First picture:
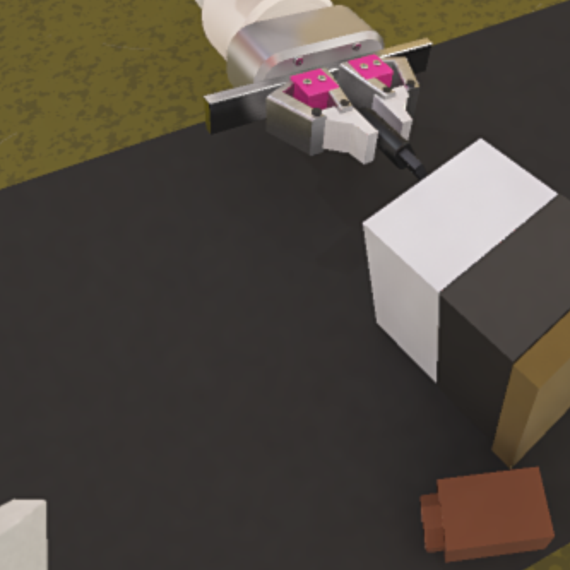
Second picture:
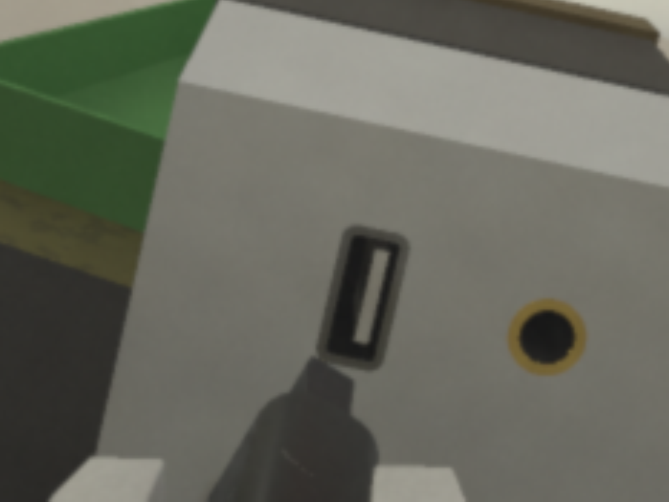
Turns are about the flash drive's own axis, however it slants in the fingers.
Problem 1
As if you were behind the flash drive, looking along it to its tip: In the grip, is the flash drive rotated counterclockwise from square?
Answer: No

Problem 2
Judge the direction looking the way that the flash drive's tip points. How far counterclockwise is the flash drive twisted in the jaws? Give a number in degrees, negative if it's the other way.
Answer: -31

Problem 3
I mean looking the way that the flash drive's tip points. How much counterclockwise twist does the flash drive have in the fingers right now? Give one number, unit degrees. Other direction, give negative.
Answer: -31

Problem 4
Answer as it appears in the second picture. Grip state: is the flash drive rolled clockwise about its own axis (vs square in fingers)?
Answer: Yes

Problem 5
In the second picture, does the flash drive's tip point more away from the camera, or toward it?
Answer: Away
